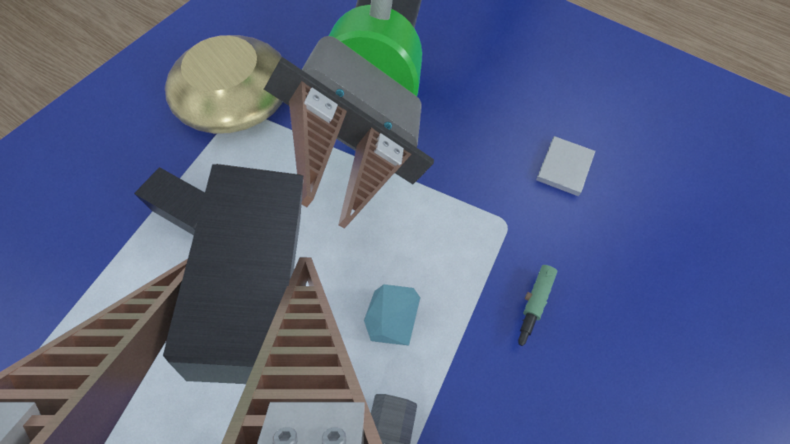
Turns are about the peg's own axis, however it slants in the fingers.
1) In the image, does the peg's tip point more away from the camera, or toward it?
Away
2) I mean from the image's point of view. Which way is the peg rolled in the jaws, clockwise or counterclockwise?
Clockwise
